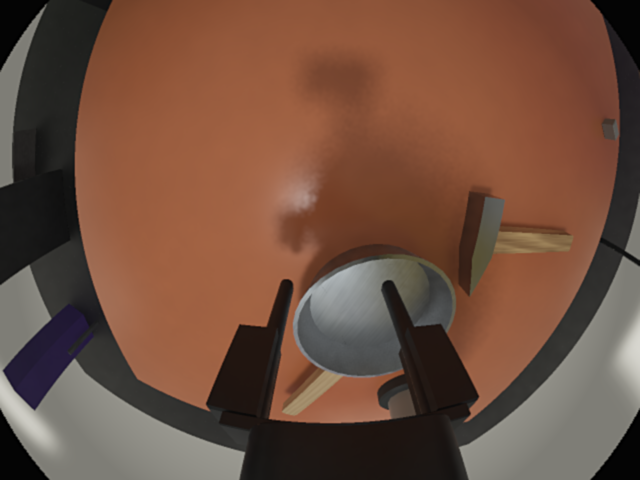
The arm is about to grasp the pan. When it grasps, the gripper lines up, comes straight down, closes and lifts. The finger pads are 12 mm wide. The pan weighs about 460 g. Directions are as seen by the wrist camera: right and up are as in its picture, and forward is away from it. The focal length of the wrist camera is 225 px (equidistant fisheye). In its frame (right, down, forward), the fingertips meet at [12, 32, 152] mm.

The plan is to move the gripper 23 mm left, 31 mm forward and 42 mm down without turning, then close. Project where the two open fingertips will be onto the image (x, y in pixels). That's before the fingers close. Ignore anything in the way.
[273, 324] and [343, 326]

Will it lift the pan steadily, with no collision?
No.
